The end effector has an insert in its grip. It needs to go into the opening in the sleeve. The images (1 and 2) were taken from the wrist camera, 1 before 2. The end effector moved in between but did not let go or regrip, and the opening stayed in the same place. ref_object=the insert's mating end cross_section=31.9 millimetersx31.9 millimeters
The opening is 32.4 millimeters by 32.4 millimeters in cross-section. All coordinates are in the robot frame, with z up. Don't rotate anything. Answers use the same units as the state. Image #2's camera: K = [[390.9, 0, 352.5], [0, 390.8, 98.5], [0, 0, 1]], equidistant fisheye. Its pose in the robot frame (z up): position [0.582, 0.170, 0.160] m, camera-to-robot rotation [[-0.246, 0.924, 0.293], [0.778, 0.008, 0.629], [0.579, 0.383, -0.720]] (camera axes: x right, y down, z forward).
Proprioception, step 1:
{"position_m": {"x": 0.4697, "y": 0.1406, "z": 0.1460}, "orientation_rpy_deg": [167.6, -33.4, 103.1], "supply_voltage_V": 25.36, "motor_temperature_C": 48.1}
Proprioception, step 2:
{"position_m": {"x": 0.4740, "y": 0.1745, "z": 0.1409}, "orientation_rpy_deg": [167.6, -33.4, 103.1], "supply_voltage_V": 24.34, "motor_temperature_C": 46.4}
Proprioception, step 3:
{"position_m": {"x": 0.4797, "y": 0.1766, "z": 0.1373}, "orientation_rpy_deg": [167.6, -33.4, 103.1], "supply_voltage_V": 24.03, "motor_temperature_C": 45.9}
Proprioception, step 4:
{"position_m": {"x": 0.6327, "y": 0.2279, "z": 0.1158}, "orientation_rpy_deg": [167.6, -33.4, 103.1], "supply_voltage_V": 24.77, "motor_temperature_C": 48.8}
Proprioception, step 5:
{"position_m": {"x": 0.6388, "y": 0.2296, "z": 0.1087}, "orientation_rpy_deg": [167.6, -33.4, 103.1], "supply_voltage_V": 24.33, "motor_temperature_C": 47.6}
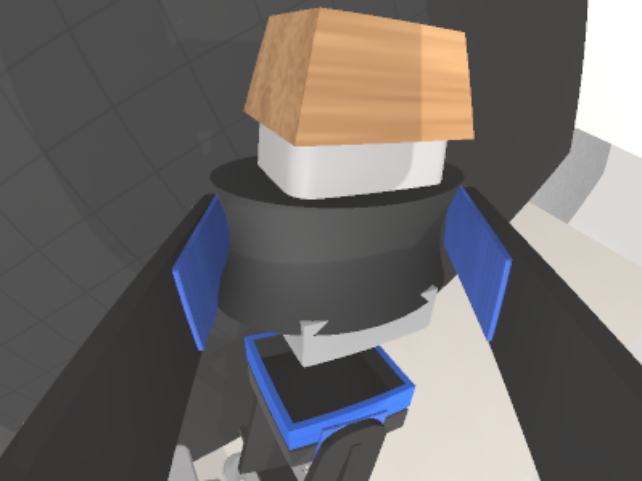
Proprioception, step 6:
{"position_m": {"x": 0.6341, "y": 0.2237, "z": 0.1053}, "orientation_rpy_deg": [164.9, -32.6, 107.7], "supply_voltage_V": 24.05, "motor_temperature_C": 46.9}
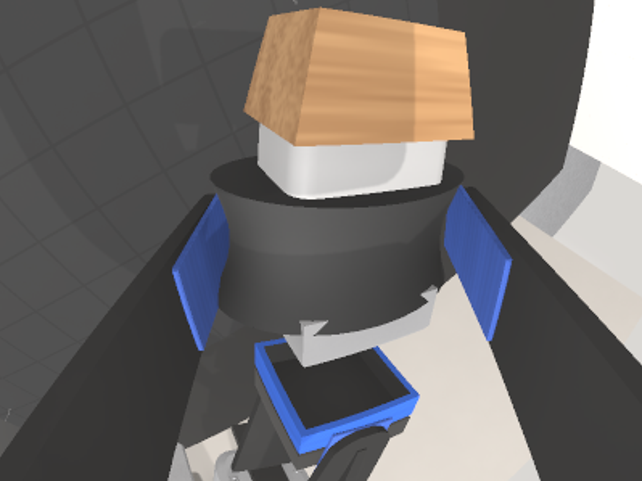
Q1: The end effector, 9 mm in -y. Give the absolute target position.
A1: {"x": 0.6341, "y": 0.2147, "z": 0.1053}
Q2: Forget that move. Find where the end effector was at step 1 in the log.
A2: {"x": 0.4697, "y": 0.1406, "z": 0.1460}
